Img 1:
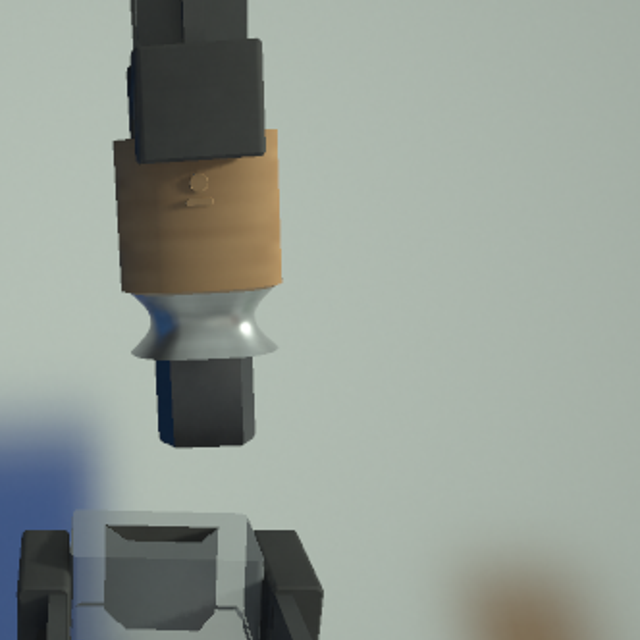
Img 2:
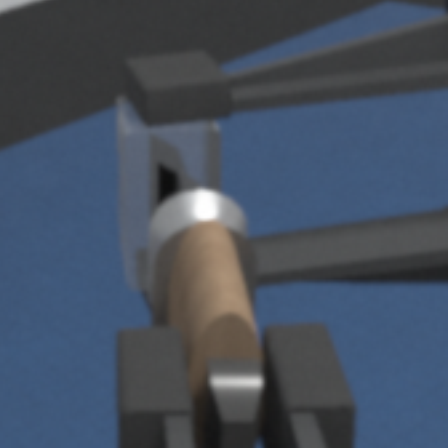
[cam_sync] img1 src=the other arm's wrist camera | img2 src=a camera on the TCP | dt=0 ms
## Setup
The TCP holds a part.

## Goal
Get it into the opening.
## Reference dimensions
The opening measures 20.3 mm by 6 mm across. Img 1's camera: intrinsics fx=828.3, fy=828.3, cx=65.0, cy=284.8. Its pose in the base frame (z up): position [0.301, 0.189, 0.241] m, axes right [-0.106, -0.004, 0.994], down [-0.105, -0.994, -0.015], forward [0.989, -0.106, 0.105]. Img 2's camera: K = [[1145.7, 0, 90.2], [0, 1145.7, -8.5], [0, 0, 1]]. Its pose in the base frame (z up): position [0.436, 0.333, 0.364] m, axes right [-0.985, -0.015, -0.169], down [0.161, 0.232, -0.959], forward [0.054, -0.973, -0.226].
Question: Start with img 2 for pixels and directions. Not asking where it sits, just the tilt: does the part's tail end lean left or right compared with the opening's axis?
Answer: left

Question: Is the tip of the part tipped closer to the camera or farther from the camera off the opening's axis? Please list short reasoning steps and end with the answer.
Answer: If it were straight, the part would be seen about 25° from end-on
It's seen about 28° from end-on
Its tail end leans 28 - 25 = 3° farther from the camera, so its tip points closer to the camera
Answer: closer

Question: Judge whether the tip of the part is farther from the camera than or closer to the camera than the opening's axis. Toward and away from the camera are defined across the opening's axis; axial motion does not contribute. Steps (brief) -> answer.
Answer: Img 2: tip at (187, 211), opening at (173, 211)
Img 1: tip at (208, 443), opening at (162, 533)
Let g be the gap along the axis, d the offset away from img 2's camera, and s the offset to the right in img 2
s ≈ 2.3 mm
In img 2 it looks 0.7 mm out along the axis: 0.41 g + 0.91 d - 0.01 s = 0.7
In img 1 it looks 15.4 mm out along the axis: 0.9 g - 0.15 d - 0.41 s = 15.4
Solving: g = 17.0 mm, d = -6.9 mm
Answer: closer

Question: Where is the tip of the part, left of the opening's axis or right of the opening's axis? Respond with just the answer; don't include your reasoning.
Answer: right
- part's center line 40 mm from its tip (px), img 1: (197, 211)
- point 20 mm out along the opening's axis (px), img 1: (165, 425)
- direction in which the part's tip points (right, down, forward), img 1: [0.07, 0.99, 0.13]
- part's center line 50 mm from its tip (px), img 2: (222, 389)
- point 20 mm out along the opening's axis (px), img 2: (187, 257)
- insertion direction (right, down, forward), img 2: [-0.05, -0.22, 0.97]
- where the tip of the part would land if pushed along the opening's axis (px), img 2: (175, 175)
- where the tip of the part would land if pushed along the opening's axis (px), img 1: (204, 535)

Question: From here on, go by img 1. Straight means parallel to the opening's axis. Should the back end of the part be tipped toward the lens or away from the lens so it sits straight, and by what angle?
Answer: Toward the lens, 2°

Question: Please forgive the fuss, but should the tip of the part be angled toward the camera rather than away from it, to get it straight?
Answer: No

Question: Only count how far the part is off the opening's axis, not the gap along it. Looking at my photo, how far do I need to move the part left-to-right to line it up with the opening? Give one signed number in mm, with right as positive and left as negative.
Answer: -7.3 mm
